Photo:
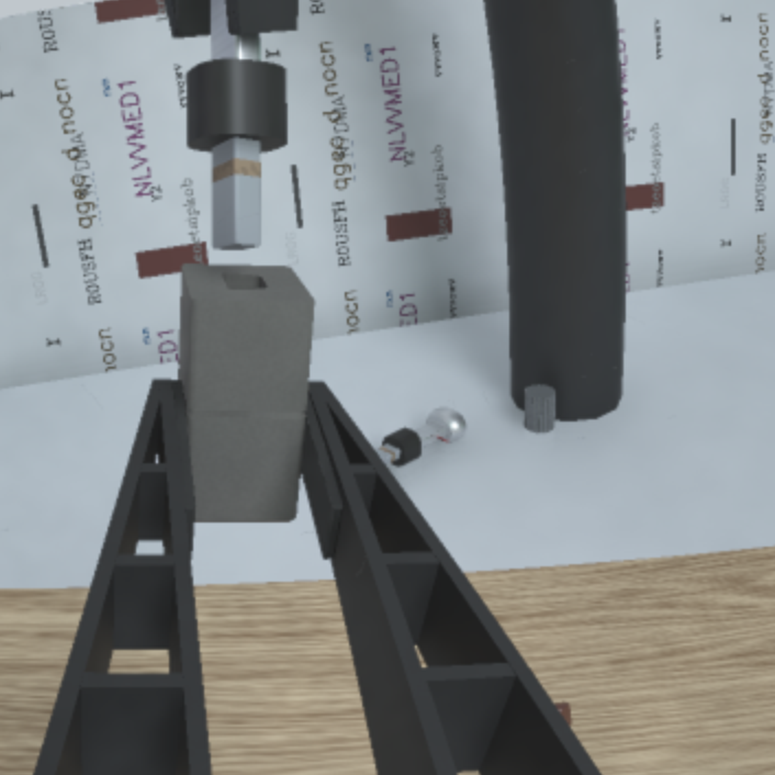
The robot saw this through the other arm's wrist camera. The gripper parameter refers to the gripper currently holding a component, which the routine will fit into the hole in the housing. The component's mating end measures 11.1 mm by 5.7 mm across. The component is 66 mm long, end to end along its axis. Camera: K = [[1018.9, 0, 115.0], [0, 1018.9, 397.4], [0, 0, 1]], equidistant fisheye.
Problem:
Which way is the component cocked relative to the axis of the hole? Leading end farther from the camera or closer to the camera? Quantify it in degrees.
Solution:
closer, 18°

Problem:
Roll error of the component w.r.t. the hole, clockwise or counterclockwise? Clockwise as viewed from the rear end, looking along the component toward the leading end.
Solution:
counterclockwise

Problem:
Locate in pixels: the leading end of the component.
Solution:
(237, 247)

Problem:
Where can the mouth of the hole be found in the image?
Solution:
(244, 281)

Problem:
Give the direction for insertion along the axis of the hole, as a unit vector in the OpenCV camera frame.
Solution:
[-0.01, 0.94, 0.35]

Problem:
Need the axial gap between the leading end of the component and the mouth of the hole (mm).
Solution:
6.1 mm

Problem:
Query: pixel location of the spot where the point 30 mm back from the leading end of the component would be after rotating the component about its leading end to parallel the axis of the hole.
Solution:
(244, 74)

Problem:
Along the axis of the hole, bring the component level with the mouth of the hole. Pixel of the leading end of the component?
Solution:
(236, 281)
